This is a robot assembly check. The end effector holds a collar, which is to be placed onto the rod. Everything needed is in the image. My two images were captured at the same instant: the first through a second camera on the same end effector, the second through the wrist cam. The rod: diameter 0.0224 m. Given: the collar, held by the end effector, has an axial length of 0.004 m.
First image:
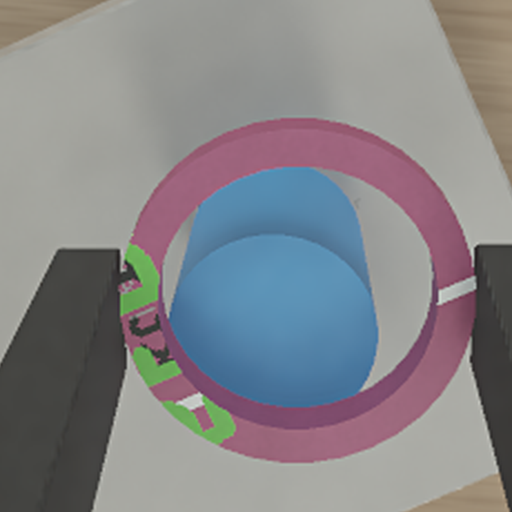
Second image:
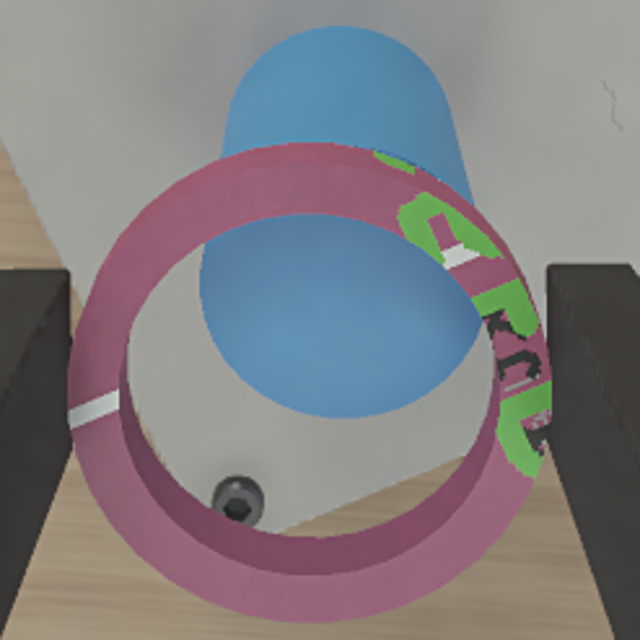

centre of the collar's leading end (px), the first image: (297, 283)
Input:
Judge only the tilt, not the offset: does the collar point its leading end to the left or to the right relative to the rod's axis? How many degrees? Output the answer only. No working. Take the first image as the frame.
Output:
1° left
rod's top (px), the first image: (272, 336)
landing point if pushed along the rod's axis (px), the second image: (310, 359)
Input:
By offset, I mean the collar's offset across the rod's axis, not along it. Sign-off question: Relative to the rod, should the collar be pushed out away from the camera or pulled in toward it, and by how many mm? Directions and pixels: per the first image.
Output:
Out away from the camera, 6 mm
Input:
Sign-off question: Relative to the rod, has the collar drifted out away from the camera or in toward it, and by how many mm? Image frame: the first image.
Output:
In toward the camera, 6 mm
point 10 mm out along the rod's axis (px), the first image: (270, 377)
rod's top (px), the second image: (344, 284)
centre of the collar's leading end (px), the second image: (310, 365)
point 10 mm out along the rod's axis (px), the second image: (347, 356)
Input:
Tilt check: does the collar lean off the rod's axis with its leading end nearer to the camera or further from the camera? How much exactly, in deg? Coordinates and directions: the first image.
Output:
2° nearer
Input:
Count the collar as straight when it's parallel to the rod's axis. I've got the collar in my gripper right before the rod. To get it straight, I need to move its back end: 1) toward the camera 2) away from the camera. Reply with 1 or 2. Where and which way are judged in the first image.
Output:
1
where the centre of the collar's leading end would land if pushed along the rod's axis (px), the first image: (297, 280)
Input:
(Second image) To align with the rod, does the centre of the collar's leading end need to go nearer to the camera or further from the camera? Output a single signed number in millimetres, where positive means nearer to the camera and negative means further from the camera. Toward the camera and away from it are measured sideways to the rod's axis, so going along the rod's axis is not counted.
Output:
6
